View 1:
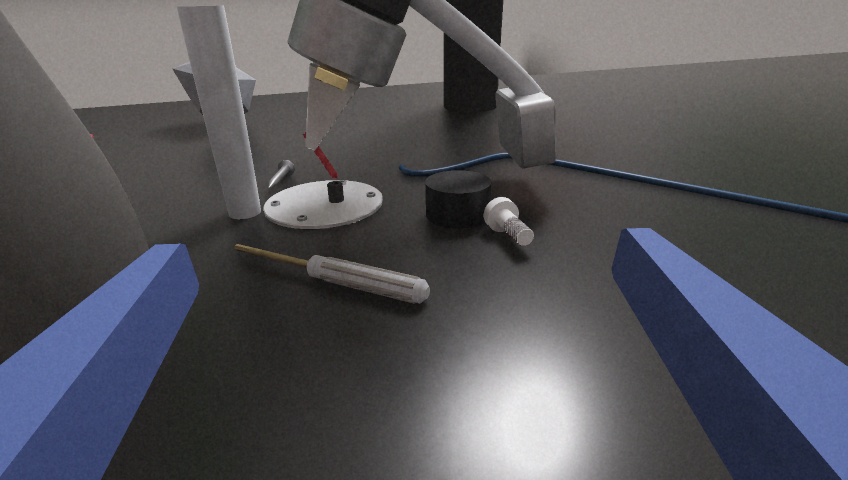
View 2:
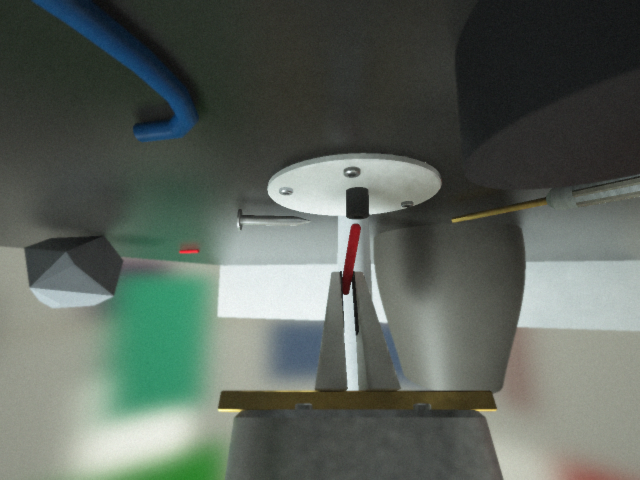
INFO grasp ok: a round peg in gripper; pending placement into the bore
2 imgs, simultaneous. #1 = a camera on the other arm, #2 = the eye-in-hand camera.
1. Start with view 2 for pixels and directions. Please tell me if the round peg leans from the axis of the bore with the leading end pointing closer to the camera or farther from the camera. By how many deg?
Closer, 28°
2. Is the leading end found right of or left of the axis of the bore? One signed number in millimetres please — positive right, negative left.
-1
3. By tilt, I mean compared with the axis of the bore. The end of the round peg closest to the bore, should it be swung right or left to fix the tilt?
It should be swung left.
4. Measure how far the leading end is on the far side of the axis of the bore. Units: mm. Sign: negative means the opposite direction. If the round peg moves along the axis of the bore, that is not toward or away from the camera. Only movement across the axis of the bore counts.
-2
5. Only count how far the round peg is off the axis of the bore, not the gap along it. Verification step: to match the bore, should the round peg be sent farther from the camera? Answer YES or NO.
YES
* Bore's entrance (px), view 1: (334, 183)
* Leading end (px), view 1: (336, 178)
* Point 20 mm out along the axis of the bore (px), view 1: (331, 153)
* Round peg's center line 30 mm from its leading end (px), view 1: (309, 137)
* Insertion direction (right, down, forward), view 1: [0.02, 0.89, 0.46]
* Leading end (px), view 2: (356, 223)
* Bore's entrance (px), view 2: (357, 217)
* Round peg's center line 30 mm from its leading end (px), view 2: (345, 285)
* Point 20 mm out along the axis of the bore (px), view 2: (358, 263)
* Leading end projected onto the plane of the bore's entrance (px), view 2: (356, 216)
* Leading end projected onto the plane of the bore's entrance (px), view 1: (336, 182)
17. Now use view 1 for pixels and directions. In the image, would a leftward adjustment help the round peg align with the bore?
Yes
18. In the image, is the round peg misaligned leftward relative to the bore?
No
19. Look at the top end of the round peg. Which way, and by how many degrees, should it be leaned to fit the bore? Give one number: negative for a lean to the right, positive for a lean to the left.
-28°
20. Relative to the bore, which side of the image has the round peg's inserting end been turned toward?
Right
